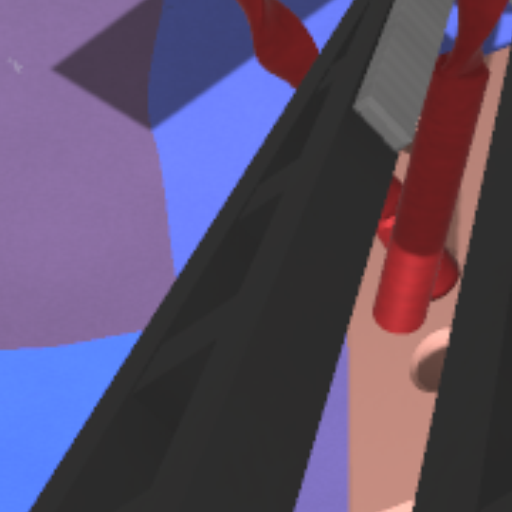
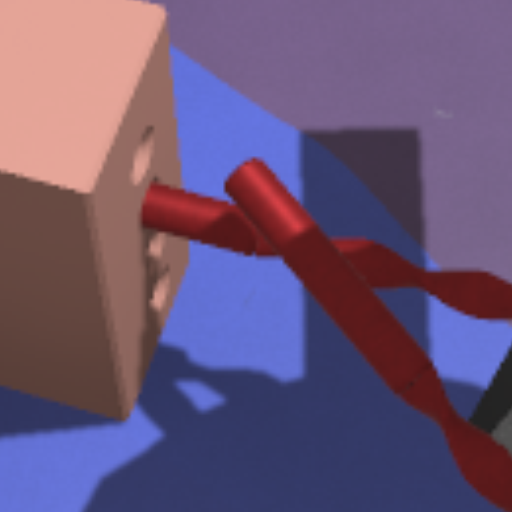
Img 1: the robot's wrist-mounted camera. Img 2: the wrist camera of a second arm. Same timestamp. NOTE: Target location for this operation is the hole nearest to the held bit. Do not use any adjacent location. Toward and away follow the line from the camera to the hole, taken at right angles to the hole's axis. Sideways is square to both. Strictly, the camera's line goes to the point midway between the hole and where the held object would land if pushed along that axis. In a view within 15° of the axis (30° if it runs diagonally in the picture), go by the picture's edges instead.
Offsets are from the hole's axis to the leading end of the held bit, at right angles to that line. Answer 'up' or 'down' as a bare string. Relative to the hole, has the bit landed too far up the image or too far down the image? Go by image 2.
up

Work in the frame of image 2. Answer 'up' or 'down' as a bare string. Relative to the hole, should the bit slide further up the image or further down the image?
down

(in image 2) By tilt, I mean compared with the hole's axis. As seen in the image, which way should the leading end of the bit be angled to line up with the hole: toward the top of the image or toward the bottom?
bottom

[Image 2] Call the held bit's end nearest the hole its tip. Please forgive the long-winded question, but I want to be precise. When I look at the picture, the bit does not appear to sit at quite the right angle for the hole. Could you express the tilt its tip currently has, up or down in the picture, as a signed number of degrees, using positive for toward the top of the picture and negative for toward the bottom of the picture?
+33.1°

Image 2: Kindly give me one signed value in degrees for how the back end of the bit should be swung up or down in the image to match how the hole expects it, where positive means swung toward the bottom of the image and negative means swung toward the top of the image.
-33.1°

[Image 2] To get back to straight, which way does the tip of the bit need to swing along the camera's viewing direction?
Toward the camera

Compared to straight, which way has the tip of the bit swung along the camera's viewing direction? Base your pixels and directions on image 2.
Away from the camera

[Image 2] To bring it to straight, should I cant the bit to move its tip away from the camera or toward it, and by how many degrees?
Tip toward the camera, 10.8°

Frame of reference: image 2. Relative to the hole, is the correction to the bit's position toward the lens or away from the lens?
Away from the lens

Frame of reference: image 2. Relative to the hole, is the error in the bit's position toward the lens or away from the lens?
Toward the lens

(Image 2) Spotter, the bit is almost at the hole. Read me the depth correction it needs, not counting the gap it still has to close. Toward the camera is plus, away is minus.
-1.4 mm
